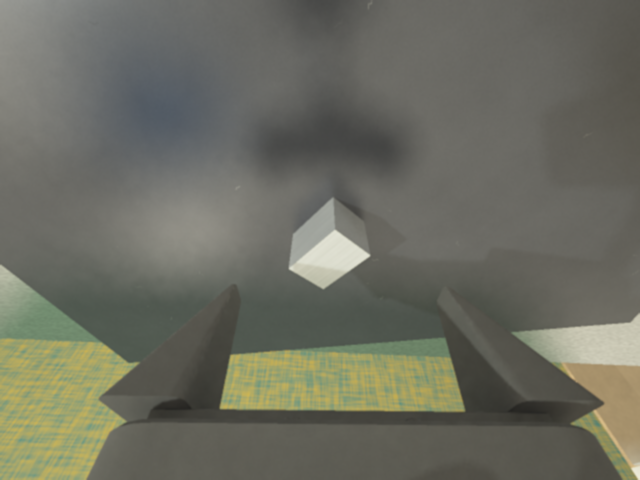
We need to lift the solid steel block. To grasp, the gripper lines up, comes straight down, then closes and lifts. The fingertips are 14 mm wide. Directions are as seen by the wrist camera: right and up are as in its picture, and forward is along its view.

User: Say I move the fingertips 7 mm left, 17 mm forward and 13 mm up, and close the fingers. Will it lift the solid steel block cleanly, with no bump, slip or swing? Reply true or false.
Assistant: false

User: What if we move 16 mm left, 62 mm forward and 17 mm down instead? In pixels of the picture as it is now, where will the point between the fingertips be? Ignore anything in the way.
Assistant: (310, 300)

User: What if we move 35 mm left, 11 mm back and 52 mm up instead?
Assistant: (263, 180)

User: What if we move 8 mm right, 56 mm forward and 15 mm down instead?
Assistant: (345, 300)

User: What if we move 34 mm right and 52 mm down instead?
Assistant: (410, 401)

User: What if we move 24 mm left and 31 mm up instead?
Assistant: (290, 229)

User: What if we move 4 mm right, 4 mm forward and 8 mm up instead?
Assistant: (346, 275)

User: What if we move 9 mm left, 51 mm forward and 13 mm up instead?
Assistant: (320, 258)

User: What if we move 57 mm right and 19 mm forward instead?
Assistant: (440, 286)
